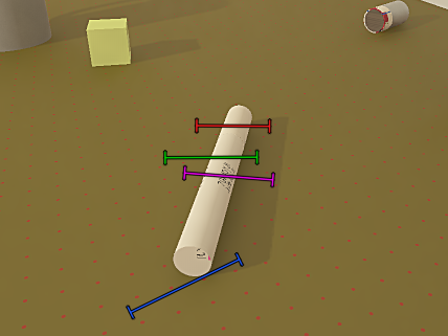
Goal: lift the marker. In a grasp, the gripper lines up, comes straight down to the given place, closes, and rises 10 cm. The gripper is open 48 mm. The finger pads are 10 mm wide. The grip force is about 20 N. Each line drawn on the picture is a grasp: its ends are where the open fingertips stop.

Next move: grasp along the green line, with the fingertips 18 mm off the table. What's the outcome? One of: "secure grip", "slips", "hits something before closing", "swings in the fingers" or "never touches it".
never touches it
